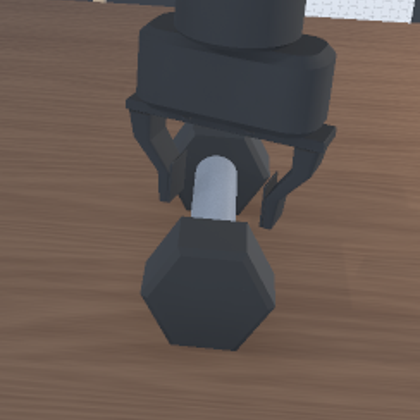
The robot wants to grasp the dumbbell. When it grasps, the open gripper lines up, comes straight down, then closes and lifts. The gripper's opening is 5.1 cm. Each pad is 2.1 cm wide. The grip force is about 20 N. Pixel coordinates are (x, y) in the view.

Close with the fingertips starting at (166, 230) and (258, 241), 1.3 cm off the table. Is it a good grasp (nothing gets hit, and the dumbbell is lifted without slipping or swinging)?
Yes.
